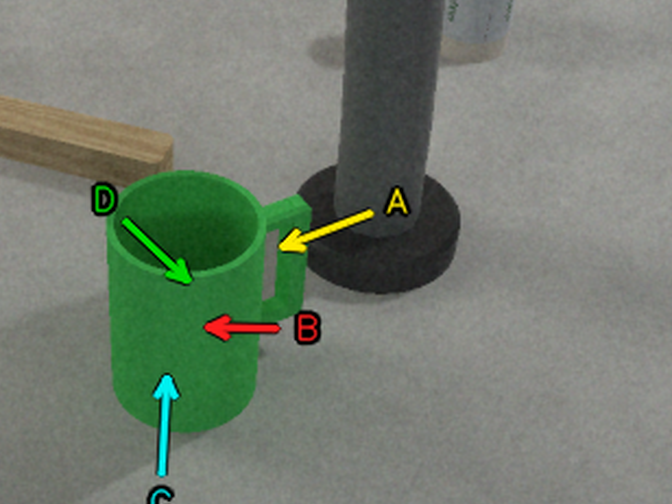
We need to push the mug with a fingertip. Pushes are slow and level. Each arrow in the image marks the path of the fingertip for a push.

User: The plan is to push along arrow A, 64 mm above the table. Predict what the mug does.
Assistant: It slides along with almost no turn.
